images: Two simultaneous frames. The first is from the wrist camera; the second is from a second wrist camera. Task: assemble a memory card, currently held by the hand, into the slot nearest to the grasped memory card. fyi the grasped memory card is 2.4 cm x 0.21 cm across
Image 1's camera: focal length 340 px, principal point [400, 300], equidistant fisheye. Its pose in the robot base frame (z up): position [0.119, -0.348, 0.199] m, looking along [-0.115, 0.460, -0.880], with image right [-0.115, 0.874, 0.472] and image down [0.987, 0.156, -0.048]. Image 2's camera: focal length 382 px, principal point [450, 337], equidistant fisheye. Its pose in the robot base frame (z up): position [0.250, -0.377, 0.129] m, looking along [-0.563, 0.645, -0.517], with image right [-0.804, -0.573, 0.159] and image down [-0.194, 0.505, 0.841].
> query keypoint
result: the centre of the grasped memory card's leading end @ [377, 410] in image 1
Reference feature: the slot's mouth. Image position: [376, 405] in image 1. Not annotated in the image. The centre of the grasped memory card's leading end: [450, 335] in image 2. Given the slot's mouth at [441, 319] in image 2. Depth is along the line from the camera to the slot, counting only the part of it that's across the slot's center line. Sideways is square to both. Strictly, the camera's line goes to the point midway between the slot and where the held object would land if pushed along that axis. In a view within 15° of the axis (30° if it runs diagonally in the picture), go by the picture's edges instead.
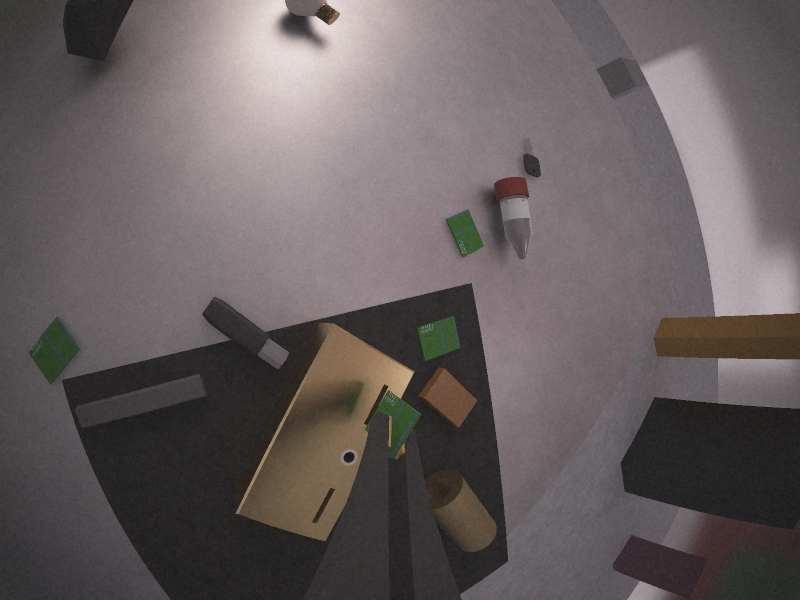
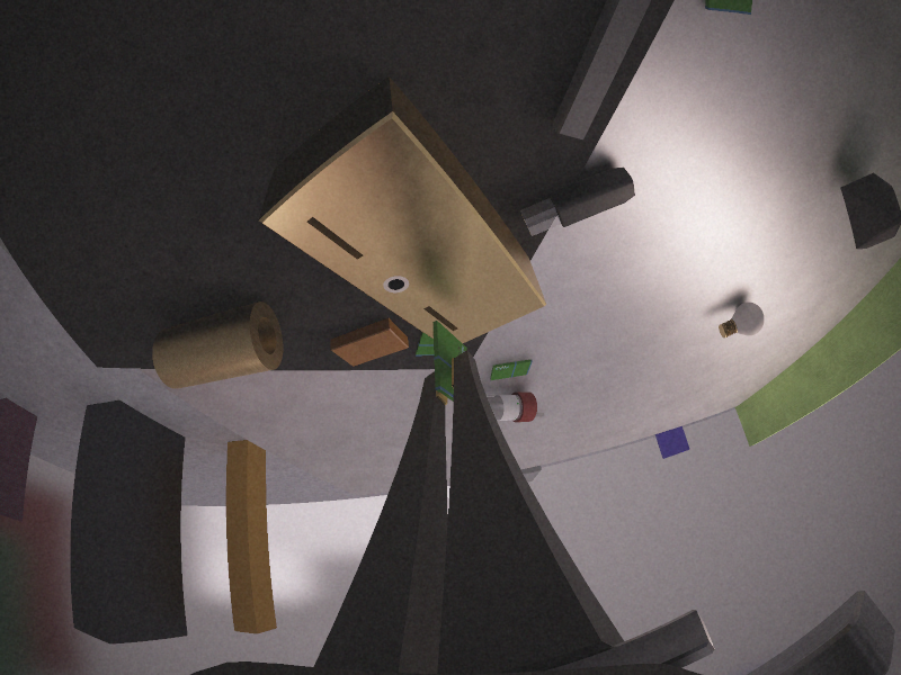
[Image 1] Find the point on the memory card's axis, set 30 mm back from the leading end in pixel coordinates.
[403, 434]

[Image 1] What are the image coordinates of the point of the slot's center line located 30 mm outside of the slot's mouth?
[402, 419]

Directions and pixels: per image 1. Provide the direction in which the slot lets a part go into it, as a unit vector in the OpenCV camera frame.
[-0.47, 0.05, 0.88]

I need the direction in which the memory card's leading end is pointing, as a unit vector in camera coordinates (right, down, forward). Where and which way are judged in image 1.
[-0.44, -0.08, 0.89]

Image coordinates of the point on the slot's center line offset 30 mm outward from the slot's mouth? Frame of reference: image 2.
[452, 378]

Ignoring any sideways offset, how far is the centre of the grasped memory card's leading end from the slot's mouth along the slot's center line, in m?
0.0112 m

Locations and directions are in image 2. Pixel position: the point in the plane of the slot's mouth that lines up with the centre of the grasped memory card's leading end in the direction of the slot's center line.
[446, 314]

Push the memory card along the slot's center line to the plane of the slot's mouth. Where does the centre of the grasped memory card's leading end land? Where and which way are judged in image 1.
[369, 405]

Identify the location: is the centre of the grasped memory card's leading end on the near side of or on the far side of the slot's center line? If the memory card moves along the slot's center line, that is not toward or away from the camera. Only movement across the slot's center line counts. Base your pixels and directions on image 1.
Near side

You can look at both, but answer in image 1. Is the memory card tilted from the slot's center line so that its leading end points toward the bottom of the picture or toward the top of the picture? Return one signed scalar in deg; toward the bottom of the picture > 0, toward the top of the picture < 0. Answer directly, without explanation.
-7

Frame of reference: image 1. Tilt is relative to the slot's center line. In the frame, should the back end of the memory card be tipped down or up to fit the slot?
up

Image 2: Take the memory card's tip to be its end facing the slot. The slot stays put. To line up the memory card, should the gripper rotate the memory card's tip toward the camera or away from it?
Rotate the tip 6° toward the camera.
